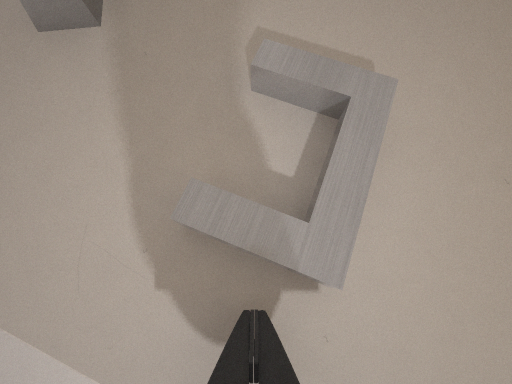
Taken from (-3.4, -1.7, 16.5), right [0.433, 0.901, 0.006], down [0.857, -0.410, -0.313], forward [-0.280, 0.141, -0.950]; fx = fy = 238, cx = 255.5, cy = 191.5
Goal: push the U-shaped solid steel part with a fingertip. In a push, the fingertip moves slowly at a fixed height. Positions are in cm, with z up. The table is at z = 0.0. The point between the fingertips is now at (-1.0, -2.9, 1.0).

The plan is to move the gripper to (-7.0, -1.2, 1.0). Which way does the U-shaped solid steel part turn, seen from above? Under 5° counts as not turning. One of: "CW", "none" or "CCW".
CW
